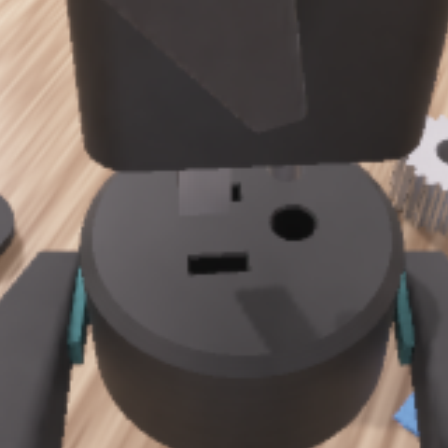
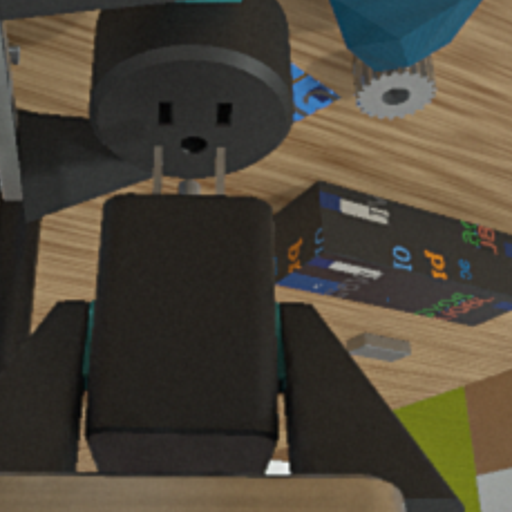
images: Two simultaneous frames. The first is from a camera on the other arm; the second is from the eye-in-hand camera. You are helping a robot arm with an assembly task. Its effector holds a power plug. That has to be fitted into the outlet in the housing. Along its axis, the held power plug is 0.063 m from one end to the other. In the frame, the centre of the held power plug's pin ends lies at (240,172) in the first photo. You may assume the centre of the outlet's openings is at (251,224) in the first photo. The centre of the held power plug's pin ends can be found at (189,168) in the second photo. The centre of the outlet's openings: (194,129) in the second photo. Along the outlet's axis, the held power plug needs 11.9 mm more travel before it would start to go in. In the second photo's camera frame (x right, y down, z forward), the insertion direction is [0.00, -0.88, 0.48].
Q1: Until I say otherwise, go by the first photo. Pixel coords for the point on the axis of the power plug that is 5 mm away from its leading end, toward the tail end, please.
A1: (241,146)

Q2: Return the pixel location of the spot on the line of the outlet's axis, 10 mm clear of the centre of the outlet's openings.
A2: (253,176)

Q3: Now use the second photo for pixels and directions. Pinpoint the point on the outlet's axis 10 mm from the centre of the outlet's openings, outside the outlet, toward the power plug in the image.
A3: (193,166)

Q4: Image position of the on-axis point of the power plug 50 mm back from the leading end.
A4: (183,393)

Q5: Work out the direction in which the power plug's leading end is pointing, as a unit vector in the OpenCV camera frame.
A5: [0.02, -0.89, 0.46]

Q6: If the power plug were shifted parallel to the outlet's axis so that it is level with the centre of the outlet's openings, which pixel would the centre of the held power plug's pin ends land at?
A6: (189,124)

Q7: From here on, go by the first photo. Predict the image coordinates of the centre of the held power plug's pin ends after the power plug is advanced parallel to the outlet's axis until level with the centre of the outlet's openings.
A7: (239,231)

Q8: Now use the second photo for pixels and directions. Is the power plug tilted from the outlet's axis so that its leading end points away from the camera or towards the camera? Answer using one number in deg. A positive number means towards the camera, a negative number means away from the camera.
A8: 1

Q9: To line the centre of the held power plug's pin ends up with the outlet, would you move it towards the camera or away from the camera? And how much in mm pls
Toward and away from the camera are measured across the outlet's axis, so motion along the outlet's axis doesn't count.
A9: away, 1.8 mm

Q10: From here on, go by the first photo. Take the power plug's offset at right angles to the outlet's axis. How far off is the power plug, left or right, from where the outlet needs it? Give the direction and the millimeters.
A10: 1.7 mm left
